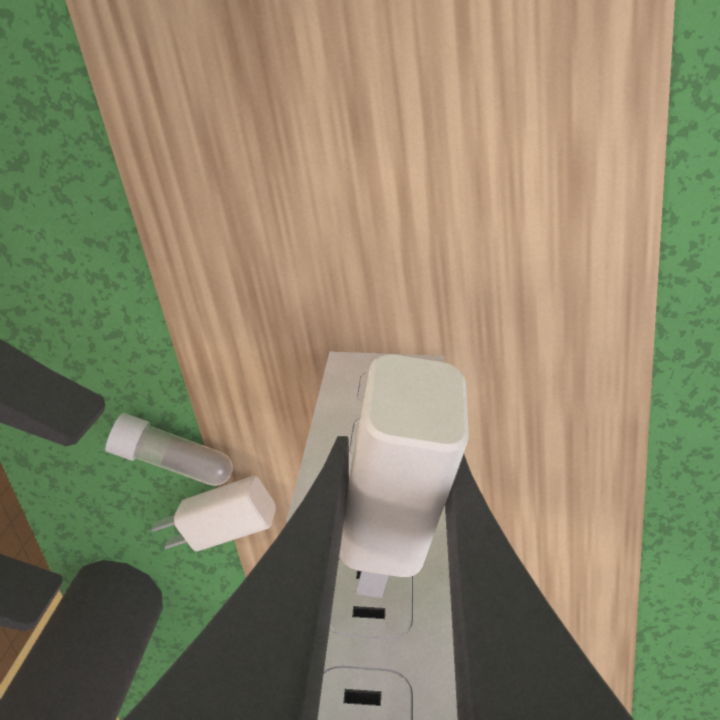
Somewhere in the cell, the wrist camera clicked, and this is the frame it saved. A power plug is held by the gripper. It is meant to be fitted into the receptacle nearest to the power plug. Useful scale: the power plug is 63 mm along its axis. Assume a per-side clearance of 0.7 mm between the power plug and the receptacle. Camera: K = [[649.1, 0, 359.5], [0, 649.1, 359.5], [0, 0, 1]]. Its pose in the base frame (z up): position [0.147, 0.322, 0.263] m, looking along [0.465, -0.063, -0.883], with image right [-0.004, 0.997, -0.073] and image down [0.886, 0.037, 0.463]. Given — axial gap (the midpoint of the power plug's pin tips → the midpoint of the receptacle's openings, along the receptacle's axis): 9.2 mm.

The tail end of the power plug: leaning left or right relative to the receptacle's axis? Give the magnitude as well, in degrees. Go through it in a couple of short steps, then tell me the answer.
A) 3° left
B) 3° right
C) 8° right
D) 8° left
Tip at (371, 571)
50 mm back along its center line: (406, 440)
If it were straight, that would be at (373, 404)
The difference has a component of 31.9 px right
At about 4.71 px/mm, that's 31.9 / 4.71 = 6.8 mm
Its tail end leans asin(6.8 / 50) = 8° that way, so its tip points left
=> C

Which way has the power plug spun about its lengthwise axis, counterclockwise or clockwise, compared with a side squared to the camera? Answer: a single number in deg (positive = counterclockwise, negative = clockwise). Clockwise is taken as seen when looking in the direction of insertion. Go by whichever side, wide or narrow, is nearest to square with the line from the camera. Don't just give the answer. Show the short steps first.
Across its tip, its midline runs from (358, 569) to (383, 573)
Square to the camera, that would run from (359, 567) to (383, 574)
So it's rolled about 9° counterclockwise
=> +9

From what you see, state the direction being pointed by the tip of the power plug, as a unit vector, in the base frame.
[0.96, -0.15, -0.22]

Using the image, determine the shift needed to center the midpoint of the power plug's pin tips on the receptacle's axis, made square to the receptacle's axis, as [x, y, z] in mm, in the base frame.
[0.0, -0.2, -1.3]

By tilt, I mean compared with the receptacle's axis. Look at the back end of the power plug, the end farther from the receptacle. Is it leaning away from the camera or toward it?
Toward it

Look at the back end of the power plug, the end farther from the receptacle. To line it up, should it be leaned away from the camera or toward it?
Away

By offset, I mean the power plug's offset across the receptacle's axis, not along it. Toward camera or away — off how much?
1.3 mm toward the camera.

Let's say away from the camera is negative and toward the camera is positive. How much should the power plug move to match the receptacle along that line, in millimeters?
-1.3 mm
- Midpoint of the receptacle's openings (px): (370, 593)
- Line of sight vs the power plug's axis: 32°
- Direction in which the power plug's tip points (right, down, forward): [-0.13, 0.75, 0.65]
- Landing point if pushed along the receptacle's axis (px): (370, 597)
